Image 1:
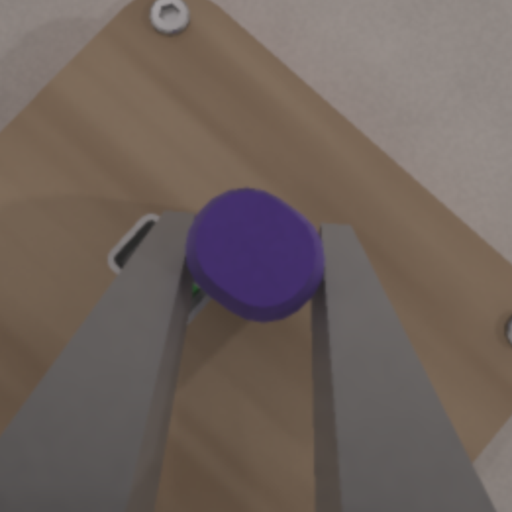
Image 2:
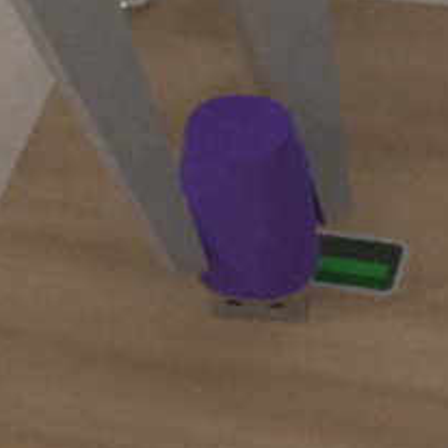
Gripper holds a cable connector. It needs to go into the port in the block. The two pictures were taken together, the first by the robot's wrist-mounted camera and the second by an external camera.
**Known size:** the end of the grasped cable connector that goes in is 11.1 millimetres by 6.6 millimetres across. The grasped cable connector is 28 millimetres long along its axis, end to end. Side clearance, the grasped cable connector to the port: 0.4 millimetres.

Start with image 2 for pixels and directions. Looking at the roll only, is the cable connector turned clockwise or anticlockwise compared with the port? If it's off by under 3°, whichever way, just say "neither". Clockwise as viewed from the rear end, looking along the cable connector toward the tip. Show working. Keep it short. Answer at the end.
Across its tip, its midline runs from [215, 296] to [311, 302]
Matched to the port, that would run from [216, 292] to [310, 306]
So it's rolled about 6° anticlockwise
Answer: anticlockwise
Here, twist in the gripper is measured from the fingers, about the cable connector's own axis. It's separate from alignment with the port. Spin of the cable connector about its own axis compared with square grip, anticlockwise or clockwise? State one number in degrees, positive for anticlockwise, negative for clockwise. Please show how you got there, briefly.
Across its tip, its midline runs from [215, 296] to [311, 302]
Square in the fingers, that would run from [218, 316] to [307, 282]
So it's rolled about 32° clockwise
Answer: -32
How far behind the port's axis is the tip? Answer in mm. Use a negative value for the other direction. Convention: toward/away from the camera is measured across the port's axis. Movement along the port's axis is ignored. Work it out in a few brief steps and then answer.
Tip at [263, 299], port at [347, 261]
Gap along the axis ≈ 0.1 mm
Pushed straight in, it lands at [263, 300]
Its miss has a component of 28.1 px toward the viewer
Scale that way ≈ 6.54 px/mm
Offset = 28.1 / 6.54 = 4.3 mm
Answer: -4.3
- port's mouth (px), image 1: [165, 269]
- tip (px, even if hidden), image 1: [254, 269]
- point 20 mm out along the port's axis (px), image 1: [144, 256]
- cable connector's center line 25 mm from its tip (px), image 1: [255, 251]
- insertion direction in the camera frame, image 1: [-0.05, 0.13, 0.99]
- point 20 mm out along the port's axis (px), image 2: [336, 140]
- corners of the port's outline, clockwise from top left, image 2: [306, 232], [405, 245], [391, 292], [290, 278]
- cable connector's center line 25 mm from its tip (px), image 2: [240, 146]
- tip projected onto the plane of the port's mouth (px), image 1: [254, 269]
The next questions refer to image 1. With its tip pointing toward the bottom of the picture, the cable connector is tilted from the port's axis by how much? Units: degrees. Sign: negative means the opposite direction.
0
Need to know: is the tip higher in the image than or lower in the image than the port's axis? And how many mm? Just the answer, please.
higher, 0.1 mm
